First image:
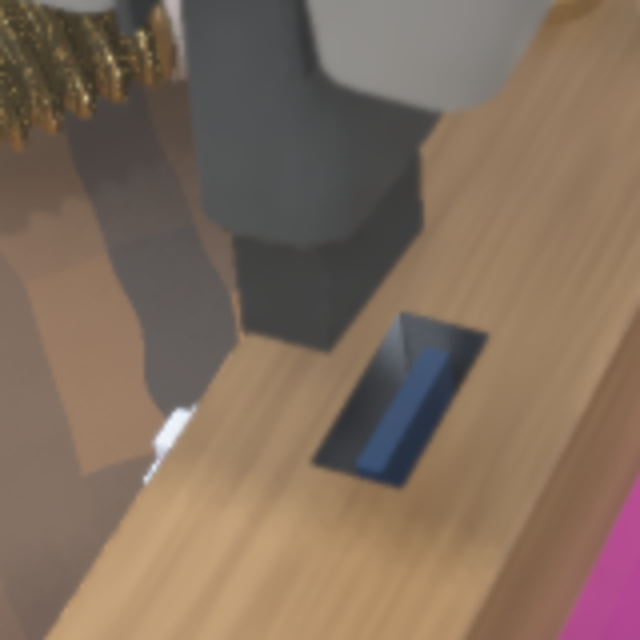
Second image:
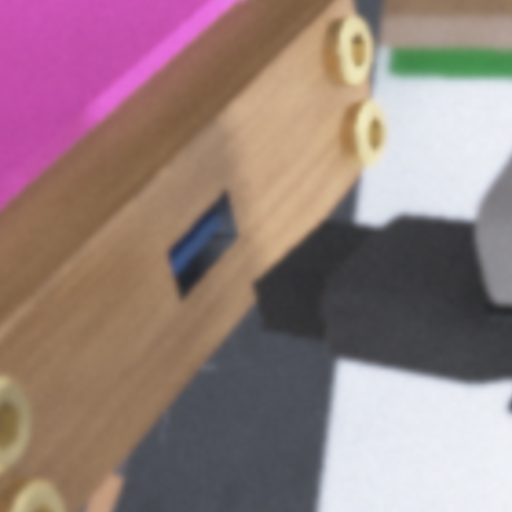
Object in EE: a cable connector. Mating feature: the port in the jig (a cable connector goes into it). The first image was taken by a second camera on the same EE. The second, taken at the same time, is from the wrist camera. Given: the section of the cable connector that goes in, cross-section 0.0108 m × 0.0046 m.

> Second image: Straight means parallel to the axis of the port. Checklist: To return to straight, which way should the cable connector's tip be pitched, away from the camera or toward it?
The tip should be pitched 6.6° toward the camera.
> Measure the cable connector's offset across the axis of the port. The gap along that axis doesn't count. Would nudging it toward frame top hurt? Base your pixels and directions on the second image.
No
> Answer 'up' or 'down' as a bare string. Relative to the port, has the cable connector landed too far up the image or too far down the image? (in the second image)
down
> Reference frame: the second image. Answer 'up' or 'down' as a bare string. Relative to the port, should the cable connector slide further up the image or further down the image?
up
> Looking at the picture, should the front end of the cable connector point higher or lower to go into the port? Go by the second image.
lower
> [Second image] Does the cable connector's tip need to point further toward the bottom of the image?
Yes
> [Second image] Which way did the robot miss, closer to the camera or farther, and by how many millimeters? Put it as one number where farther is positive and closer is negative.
+2 mm
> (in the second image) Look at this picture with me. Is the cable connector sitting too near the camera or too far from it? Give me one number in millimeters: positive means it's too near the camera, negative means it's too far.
-2 mm
